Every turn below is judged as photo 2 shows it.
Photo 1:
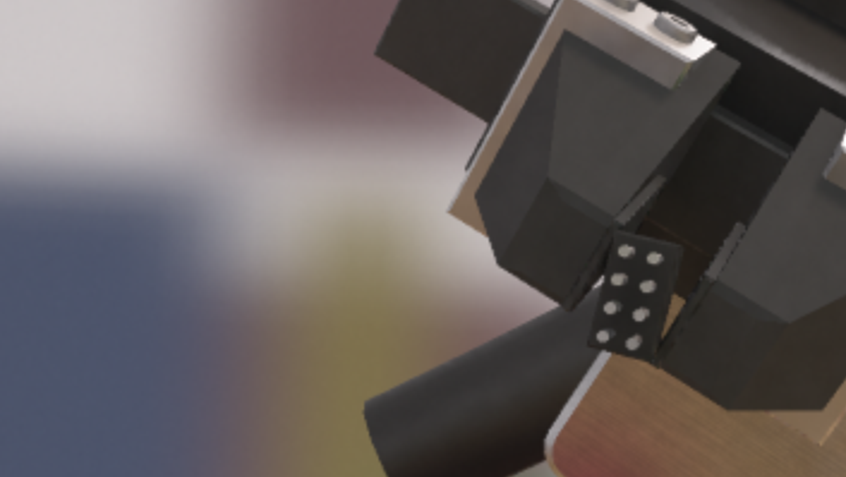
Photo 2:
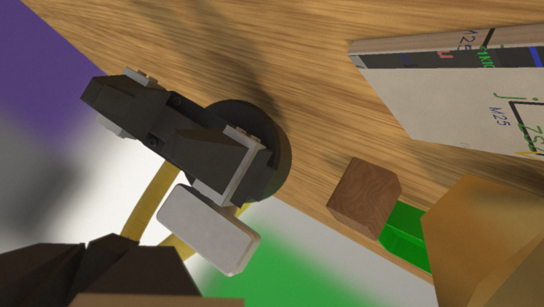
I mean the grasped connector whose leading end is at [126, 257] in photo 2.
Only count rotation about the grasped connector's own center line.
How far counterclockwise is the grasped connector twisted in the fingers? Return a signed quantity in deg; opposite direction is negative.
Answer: -18.2

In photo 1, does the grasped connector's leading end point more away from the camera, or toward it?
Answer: toward
